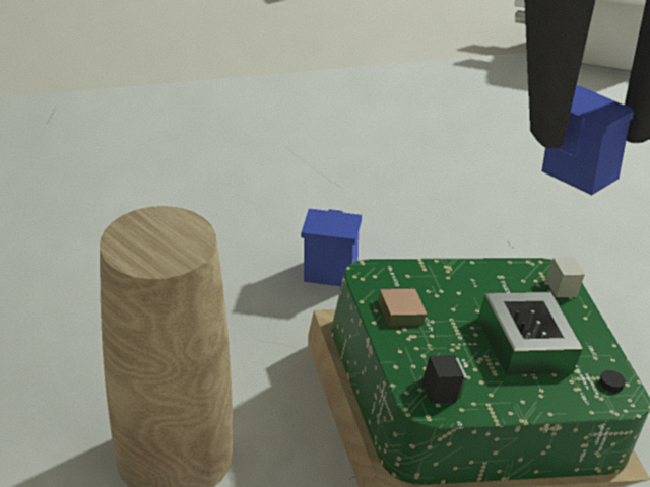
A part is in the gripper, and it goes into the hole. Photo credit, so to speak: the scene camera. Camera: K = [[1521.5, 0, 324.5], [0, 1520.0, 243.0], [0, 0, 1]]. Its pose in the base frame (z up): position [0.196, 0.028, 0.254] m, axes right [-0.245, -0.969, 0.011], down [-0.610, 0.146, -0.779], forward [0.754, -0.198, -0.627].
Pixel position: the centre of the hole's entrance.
(533, 319)
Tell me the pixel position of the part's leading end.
(580, 176)
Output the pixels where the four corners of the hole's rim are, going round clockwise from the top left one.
(503, 301), (543, 300), (564, 338), (523, 339)
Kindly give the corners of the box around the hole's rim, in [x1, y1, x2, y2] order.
[503, 300, 564, 339]
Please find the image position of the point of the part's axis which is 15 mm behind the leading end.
(589, 119)
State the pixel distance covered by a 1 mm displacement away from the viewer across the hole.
2.4
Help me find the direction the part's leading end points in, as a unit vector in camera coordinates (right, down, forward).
[-0.06, 0.84, 0.55]
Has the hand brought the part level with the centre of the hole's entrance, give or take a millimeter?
no
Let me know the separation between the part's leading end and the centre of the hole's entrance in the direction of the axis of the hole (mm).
45.6 mm
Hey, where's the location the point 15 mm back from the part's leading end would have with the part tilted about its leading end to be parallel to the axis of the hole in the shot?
(598, 121)
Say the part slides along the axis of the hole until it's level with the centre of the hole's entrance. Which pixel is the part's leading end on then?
(528, 327)
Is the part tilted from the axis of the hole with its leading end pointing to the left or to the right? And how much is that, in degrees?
right, 8°
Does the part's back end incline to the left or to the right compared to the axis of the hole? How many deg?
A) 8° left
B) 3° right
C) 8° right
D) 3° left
A
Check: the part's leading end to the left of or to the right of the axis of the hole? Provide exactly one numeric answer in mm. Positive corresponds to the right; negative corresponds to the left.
-0.7
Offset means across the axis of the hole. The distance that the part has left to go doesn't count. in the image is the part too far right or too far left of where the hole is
too far left
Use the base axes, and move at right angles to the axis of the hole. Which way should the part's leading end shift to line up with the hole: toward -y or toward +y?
-y
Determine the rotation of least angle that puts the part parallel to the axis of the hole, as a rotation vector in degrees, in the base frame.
[6, -5, -1]
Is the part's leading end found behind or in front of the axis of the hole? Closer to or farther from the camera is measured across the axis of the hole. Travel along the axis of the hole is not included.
in front
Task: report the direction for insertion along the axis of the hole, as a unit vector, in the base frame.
[0.00, 0.18, -0.98]
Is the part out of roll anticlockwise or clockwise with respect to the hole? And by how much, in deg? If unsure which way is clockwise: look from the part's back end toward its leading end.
anticlockwise, 32°
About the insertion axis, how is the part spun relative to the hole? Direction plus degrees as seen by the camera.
CCW 32°
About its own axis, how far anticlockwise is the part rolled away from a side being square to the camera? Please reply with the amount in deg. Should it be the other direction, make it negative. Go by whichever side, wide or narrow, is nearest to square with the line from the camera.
-30
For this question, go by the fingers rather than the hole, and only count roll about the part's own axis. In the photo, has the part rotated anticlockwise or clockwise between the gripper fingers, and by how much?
It has rotated 32° anticlockwise between the fingers.
